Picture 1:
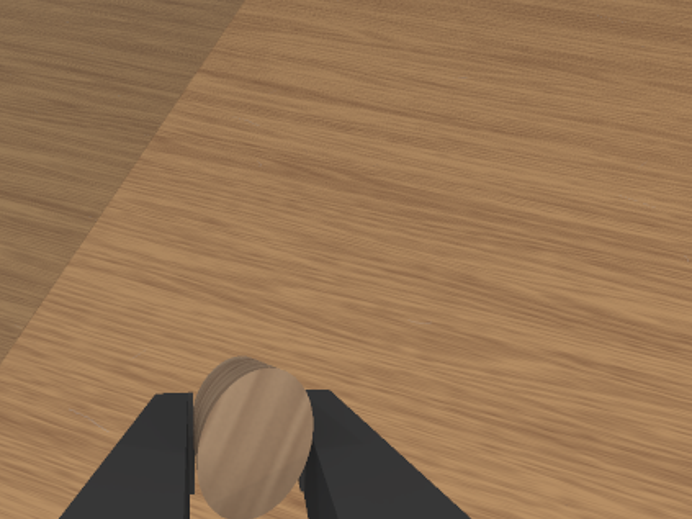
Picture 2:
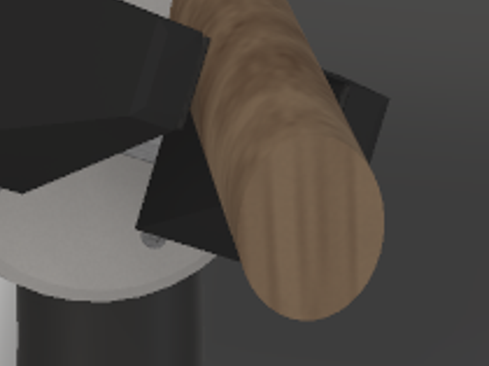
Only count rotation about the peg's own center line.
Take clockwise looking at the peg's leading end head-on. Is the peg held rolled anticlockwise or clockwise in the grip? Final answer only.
Anticlockwise
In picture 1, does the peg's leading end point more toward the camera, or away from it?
Away
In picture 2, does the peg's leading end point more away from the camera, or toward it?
Toward
